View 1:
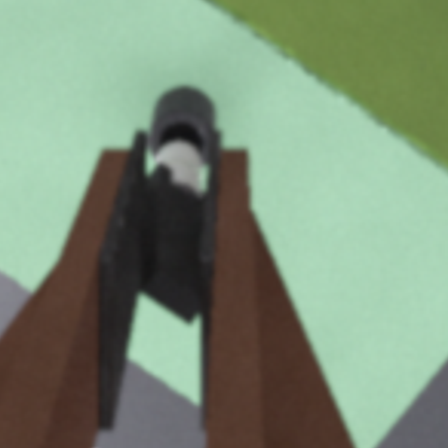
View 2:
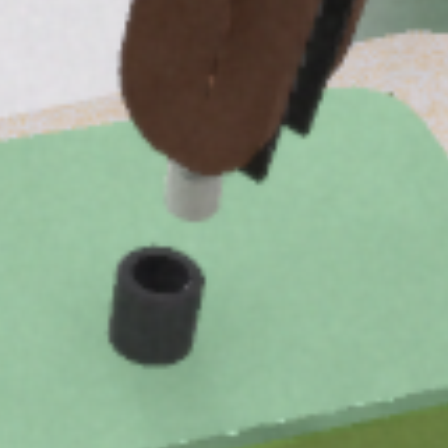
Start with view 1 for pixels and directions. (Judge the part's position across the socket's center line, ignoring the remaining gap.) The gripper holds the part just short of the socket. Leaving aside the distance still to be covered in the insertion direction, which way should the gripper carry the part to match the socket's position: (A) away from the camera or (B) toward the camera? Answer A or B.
A

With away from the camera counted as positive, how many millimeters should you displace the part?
2.2 mm

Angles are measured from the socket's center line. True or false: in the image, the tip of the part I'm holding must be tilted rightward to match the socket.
True
